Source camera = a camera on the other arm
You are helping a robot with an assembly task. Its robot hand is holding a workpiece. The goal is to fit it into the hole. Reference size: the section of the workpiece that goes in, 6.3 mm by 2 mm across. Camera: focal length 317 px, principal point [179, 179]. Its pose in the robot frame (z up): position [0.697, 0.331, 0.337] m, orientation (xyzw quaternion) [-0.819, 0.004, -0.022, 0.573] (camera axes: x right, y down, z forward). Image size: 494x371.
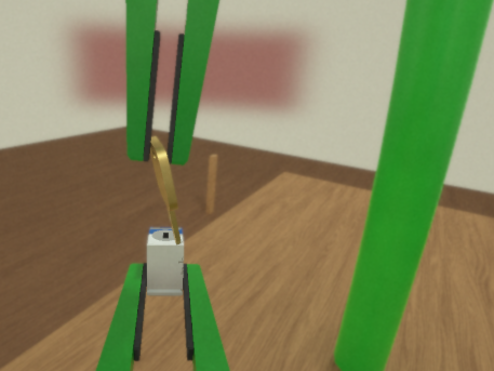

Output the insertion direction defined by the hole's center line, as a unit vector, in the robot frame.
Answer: [0.00, -0.13, -0.99]

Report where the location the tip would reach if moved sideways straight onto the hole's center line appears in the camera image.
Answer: [165, 232]

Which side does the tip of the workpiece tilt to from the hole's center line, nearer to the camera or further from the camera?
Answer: further

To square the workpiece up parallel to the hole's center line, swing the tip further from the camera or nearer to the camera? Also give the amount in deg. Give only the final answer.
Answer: nearer, 11°

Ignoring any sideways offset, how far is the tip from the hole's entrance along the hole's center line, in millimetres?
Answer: 1.4 mm

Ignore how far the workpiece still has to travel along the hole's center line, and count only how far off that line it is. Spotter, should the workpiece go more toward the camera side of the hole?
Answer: No

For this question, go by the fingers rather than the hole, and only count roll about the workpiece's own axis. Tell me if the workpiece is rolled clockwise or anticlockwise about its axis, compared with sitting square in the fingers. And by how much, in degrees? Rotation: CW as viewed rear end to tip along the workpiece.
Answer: Hard to tell from this view: probably between 13° clockwise and 20° anticlockwise. A closer look or another angle would help.

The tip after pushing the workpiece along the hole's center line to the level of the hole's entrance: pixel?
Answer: [178, 246]

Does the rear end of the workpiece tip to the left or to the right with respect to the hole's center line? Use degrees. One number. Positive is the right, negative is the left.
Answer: -12

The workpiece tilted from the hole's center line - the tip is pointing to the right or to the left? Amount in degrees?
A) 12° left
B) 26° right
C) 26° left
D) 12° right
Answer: D

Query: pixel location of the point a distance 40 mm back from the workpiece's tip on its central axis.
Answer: [157, 150]

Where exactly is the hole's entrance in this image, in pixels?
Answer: [165, 235]

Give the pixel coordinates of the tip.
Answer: [178, 243]

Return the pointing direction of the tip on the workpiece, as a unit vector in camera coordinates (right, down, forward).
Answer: [0.18, 0.90, 0.40]

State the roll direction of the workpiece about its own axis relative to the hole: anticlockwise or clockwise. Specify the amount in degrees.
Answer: Hard to tell from this view: somewhere between 8° clockwise and 25° anticlockwise. I'd look again from closer, or from another side.
